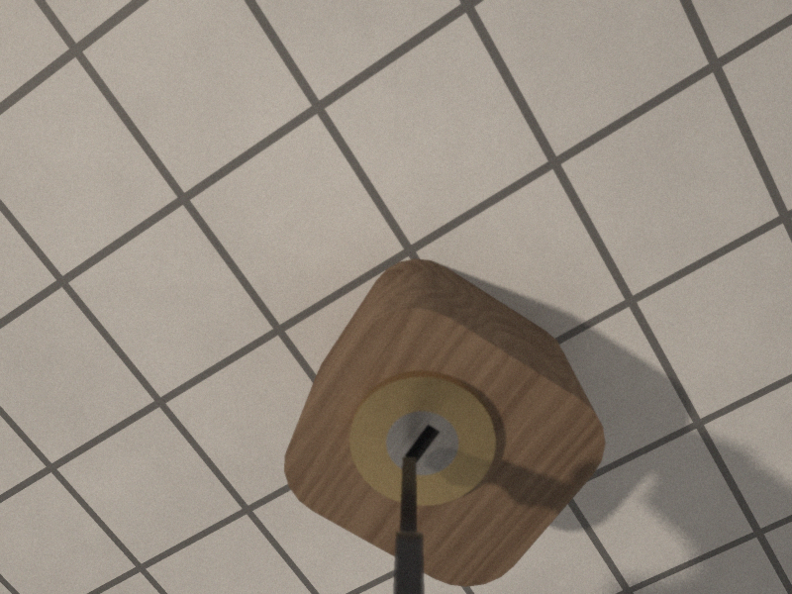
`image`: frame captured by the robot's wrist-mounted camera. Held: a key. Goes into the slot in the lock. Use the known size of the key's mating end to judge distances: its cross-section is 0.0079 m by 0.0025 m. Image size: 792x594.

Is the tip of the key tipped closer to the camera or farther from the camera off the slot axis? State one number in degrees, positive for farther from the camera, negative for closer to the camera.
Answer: 0

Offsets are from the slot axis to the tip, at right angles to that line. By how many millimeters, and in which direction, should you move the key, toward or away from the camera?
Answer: 2 mm toward the camera

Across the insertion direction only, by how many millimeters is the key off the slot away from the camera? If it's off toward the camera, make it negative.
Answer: +2 mm

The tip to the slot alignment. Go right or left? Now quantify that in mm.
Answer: 2 mm right

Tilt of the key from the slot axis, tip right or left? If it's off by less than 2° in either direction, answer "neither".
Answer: neither

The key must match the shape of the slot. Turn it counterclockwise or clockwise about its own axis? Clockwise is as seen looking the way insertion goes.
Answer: Clockwise

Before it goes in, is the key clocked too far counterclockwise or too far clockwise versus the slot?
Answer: counterclockwise
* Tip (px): (408, 467)
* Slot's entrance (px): (422, 443)
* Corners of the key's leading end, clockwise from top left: (402, 461), (415, 461), (415, 473), (401, 472)
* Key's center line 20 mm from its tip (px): (407, 538)
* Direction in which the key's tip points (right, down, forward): [0.02, -0.30, 0.95]
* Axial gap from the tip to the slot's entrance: 5 mm
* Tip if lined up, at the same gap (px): (422, 457)
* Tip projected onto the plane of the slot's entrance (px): (409, 452)
